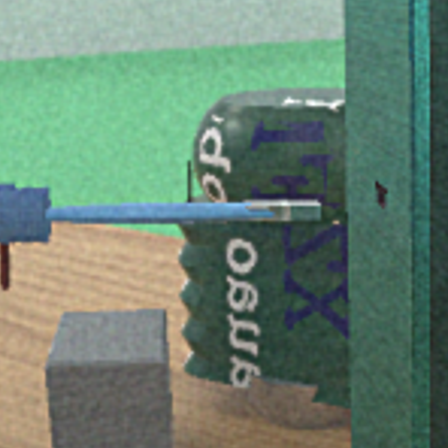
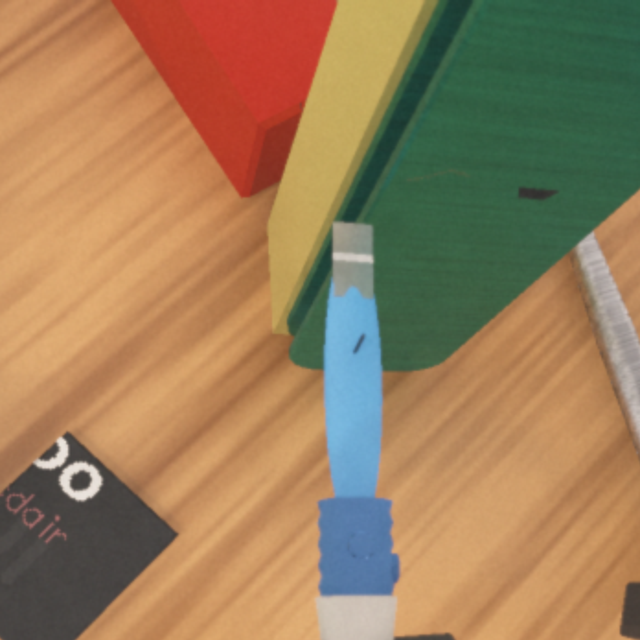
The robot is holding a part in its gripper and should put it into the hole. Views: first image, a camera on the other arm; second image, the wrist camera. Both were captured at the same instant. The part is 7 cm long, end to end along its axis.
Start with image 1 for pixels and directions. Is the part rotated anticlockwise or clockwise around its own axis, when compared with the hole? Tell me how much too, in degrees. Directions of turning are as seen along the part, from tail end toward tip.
3.8 degrees anticlockwise

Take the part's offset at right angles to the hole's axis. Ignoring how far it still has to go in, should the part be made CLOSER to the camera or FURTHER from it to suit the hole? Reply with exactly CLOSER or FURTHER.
CLOSER

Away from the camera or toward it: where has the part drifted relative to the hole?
Away from it

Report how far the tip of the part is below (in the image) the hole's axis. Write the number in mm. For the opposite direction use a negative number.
1.1

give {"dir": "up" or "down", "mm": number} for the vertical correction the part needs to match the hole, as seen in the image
{"dir": "up", "mm": 1.1}

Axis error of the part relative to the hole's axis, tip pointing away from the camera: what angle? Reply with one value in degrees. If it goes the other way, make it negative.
-2.5

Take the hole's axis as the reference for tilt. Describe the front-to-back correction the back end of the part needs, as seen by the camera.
Leaning toward the camera

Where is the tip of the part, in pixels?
(319, 210)

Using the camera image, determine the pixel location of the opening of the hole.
(381, 195)

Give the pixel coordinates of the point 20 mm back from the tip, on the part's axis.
(140, 213)

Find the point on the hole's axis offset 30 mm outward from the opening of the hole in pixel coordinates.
(65, 212)

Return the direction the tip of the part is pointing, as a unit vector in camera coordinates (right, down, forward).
[0.99, -0.01, 0.15]

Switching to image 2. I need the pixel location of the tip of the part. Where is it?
(351, 227)

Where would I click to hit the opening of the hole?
(535, 194)

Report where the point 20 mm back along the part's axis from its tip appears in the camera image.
(353, 405)

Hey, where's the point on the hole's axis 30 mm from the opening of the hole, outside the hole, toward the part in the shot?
(555, 464)

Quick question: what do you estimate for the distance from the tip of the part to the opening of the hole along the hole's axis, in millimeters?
2.6

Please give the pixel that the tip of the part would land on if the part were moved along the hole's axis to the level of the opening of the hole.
(349, 204)

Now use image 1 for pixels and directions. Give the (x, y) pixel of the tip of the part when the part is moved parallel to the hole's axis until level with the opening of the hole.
(341, 209)
